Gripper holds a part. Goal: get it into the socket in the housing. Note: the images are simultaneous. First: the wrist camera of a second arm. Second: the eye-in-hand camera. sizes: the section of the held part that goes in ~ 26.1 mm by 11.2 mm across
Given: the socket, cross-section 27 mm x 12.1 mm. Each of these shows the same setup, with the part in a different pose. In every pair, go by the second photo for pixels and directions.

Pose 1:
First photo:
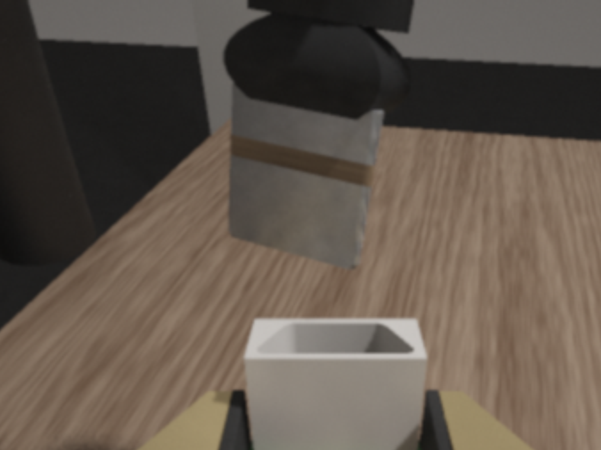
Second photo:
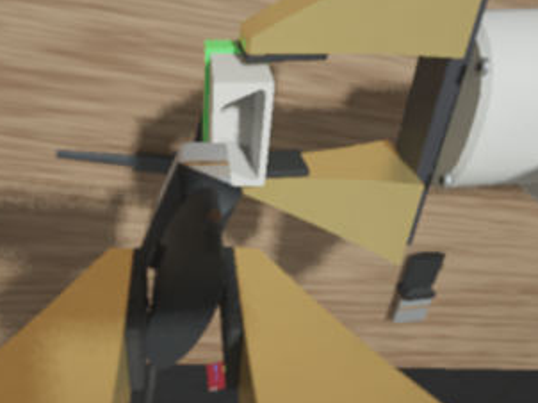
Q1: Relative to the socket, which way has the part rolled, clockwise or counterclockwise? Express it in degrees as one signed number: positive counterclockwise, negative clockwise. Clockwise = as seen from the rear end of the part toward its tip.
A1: -23
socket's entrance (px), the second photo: x=240, y=137
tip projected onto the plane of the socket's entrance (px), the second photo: x=188, y=158

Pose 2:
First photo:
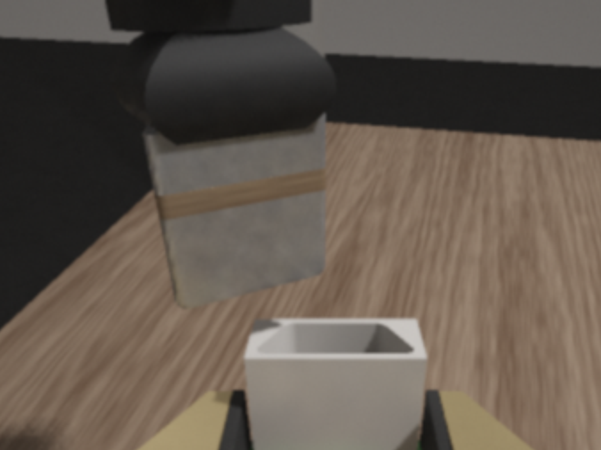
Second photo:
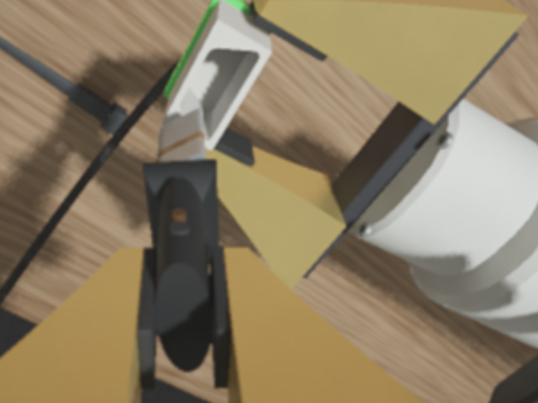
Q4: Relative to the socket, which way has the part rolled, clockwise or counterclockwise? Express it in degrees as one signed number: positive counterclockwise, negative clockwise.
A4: +31
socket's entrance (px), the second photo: x=214, y=89
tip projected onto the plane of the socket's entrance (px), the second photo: x=186, y=137

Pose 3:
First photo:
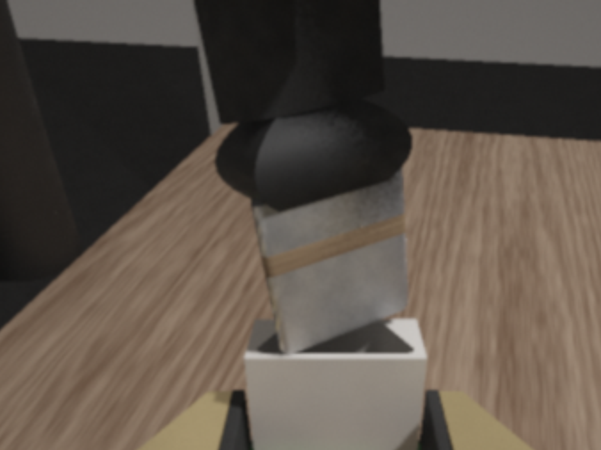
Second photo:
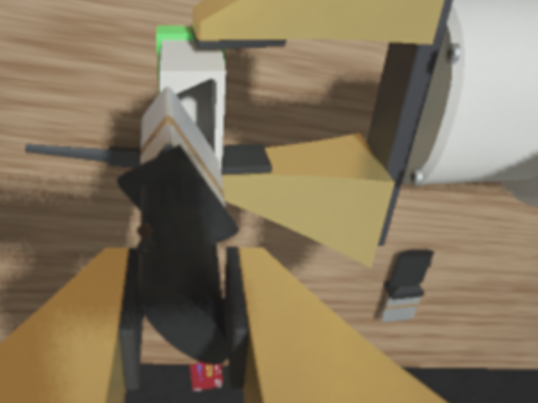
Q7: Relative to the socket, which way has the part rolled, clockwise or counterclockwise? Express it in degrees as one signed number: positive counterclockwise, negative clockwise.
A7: +30
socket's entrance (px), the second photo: x=192, y=130
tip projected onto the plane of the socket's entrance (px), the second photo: x=177, y=131

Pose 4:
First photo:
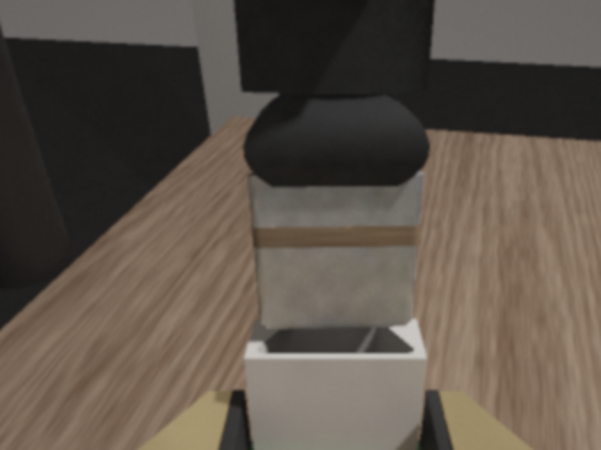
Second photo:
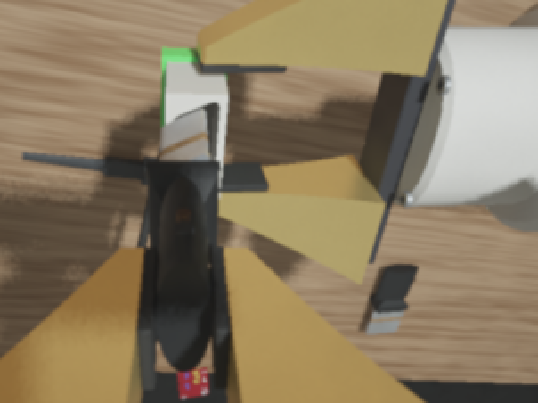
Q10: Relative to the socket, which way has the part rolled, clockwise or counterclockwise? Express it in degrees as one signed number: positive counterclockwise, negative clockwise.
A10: +2
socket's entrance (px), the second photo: x=194, y=150
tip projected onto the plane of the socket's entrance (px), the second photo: x=183, y=150
